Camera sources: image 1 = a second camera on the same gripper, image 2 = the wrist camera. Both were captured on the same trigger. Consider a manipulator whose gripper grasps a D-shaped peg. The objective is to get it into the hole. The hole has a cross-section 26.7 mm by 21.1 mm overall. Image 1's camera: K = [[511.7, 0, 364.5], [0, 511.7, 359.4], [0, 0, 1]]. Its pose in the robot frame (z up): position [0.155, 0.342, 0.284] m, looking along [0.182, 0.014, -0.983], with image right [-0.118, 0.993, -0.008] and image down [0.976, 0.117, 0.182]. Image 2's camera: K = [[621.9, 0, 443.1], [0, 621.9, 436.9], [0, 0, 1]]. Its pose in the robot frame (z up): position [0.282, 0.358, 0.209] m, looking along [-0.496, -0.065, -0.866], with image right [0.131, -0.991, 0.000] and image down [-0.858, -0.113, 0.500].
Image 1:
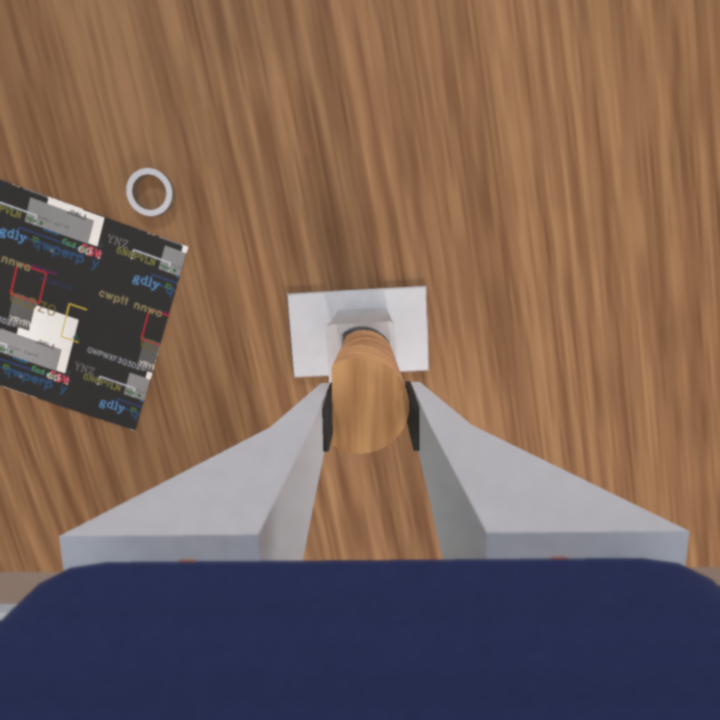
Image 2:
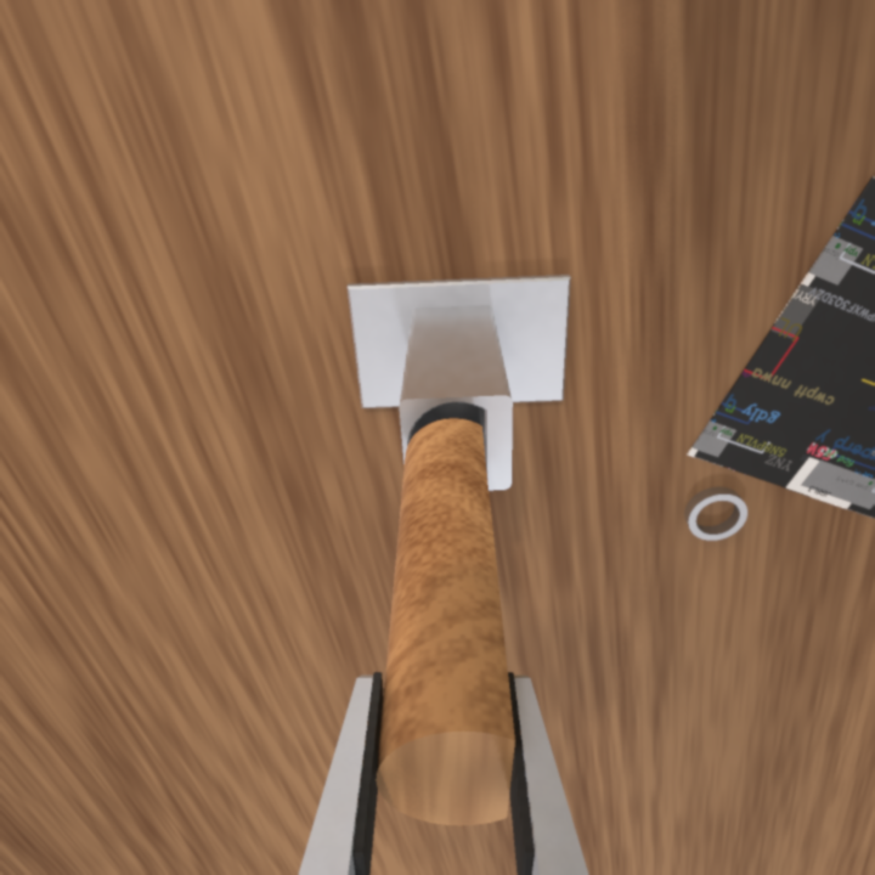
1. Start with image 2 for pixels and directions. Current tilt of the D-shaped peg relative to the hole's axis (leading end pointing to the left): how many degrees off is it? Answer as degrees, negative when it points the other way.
0
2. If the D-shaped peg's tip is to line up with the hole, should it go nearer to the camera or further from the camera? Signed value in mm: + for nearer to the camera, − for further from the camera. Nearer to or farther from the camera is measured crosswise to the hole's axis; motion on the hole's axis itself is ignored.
-0.1
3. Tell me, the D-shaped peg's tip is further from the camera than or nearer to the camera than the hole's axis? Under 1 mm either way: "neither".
neither
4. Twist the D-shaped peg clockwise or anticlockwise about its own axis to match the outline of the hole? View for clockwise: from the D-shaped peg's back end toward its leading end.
anticlockwise
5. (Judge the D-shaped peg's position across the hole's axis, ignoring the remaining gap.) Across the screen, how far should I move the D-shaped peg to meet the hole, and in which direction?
1.2 mm to the right
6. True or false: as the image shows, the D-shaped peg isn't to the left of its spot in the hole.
False
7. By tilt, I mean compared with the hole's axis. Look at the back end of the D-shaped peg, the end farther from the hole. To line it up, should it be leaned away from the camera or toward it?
Toward it
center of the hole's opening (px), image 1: [361, 357]
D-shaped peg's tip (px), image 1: [364, 360]
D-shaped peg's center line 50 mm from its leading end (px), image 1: [362, 381]
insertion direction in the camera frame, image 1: [0.01, -0.18, 0.98]
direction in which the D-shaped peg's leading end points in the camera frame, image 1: [0.01, -0.14, 0.99]
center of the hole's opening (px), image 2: [457, 446]
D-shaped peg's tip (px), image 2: [453, 460]
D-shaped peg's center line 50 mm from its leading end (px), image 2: [457, 602]
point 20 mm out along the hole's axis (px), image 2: [458, 487]
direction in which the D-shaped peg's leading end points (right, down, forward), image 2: [0.00, -0.54, 0.84]
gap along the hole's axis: 7.2 mm
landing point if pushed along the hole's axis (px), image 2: [452, 446]
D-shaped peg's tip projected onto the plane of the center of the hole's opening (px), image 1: [364, 357]
